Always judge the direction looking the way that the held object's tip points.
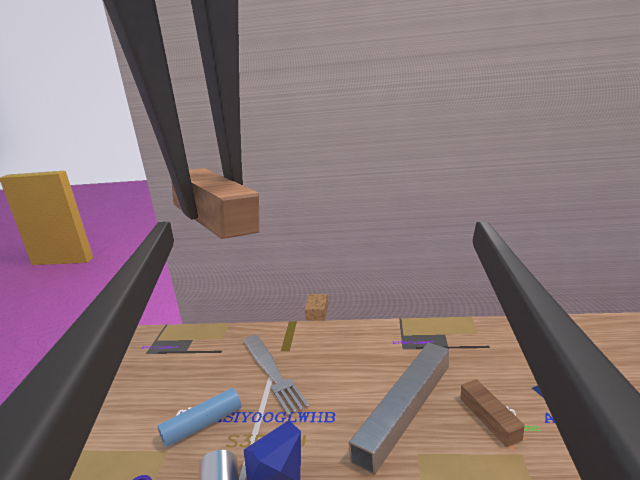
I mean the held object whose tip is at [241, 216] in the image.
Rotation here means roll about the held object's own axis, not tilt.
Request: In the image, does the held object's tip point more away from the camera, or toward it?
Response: Toward
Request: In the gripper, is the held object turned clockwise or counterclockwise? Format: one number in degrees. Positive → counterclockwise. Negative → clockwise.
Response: 8
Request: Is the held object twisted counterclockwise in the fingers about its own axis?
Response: Yes
